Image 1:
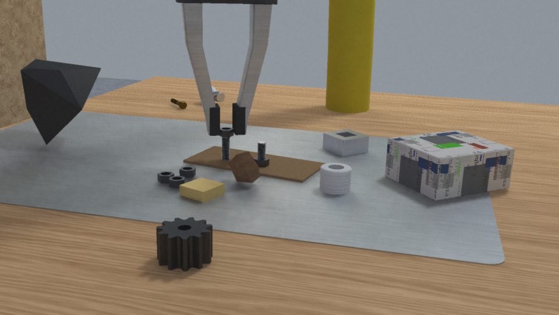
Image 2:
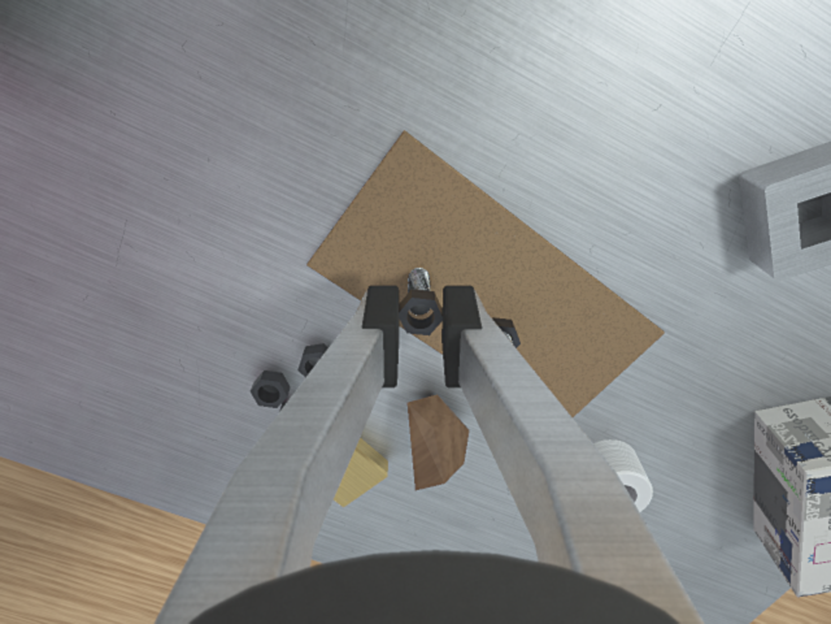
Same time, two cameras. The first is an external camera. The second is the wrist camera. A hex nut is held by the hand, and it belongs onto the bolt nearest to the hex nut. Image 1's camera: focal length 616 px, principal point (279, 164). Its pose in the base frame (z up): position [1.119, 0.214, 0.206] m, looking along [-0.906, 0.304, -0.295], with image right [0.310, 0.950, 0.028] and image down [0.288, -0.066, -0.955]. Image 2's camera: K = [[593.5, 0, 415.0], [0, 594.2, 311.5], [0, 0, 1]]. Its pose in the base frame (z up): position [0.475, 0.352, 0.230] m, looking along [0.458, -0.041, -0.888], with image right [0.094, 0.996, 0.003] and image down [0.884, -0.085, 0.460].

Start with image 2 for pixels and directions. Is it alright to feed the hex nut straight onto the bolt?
Yes. It's lined up and straight, so guide it straight on.

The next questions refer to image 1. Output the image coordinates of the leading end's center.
(226, 135)

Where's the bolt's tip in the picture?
(225, 136)

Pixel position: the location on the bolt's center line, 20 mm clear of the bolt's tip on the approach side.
(225, 116)

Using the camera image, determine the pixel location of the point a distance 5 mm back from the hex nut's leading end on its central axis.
(226, 130)

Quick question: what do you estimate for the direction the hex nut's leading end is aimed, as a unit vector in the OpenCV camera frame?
[-0.03, 0.96, 0.29]

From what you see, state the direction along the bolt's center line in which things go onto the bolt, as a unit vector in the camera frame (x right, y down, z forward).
[-0.03, 0.96, 0.29]

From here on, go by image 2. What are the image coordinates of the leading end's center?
(420, 307)

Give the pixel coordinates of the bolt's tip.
(419, 305)

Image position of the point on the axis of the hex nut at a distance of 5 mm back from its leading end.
(420, 314)

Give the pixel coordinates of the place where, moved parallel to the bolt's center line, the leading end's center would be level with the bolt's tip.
(420, 305)

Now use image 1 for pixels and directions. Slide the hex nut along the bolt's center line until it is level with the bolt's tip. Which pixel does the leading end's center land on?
(226, 136)

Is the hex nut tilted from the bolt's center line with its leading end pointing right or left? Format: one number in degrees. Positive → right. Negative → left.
0
